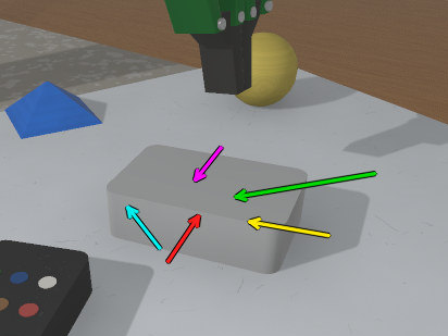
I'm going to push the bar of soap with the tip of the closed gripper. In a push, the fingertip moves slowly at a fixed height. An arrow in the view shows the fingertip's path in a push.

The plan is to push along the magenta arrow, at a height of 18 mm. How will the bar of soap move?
It slides, and turns counterclockwise by about 10° (seen from above).
